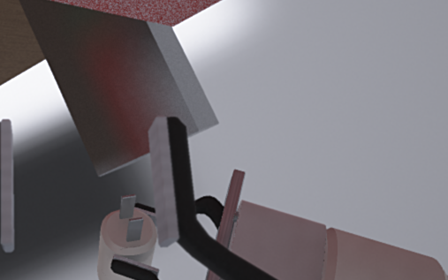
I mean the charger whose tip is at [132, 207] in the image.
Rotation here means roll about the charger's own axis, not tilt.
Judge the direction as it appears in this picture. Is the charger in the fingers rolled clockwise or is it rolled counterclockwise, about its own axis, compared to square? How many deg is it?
Counterclockwise, 31.9°
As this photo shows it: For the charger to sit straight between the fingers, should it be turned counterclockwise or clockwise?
Clockwise
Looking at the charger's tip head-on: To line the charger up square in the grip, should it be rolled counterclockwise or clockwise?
Clockwise
